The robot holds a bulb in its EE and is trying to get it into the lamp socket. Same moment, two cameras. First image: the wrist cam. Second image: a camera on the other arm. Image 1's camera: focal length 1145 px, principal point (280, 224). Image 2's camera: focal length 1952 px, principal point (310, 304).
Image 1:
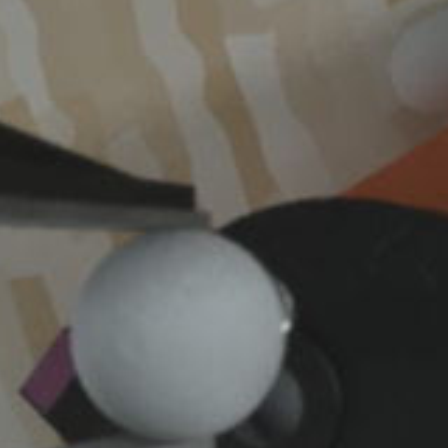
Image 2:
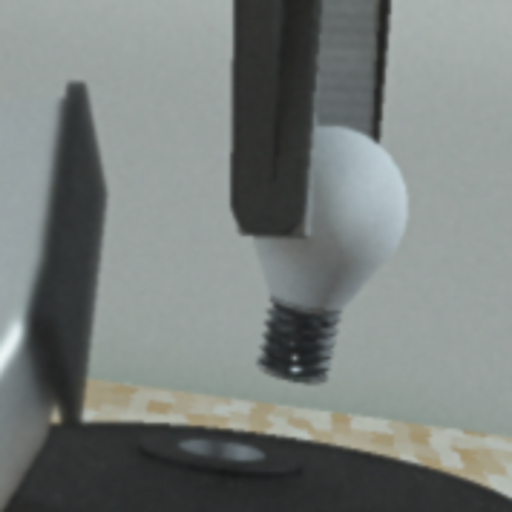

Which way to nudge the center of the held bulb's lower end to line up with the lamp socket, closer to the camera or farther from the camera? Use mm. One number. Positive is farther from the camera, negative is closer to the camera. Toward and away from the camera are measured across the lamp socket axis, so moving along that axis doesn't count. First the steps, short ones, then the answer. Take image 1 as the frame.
Image 1: leading end at (254, 312), lamp socket at (261, 403)
Image 2: leading end at (291, 373), lamp socket at (222, 450)
Let g be the gap along the axis, d the offset away from image 1's camera, and s the offset downward in image 1
s ≈ -13.0 mm
In image 1 it looks -2.2 mm out along the axis: 0.43 g + 0.9 d + 0.08 s = -2.2
In image 2 it looks 13.3 mm out along the axis: 0.98 g + 0.04 d - 0.18 s = 13.3
Solving: g = 11.5 mm, d = -6.8 mm
Answer: 6.8

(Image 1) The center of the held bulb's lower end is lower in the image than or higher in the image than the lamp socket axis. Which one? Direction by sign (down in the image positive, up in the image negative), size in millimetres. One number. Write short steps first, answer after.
Leading end at (254, 312), lamp socket at (261, 403)
Gap along the axis ≈ 11.4 mm
Pushed straight in, it lands at (286, 310)
Its miss has a component of 87.5 px up in the image
Scale that way ≈ 6.72 px/mm
Offset = 87.5 / 6.72 = 13.0 mm
Answer: -13.0

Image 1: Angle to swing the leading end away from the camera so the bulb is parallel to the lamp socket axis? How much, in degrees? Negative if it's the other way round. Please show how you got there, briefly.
If it were straight, the bulb would be seen about 25° from end-on
It's seen about 20° from end-on
Its rear end leans 25 - 20 = 5° closer to the camera, so its leading end points farther from the camera
Answer: -5

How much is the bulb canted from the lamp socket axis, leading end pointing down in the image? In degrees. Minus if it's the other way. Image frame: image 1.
-4
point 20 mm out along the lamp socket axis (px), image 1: (199, 419)
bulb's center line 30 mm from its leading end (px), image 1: (167, 336)
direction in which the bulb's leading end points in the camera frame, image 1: [0.31, -0.02, 0.95]
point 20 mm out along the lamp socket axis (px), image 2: (240, 320)
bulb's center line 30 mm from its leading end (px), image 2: (330, 187)
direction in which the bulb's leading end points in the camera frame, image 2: [-0.20, 0.96, 0.19]
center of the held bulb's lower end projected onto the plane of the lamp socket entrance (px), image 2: (281, 444)

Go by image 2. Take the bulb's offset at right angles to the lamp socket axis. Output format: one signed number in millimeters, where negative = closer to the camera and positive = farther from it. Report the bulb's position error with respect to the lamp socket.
11.6

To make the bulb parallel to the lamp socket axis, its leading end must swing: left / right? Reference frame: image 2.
right
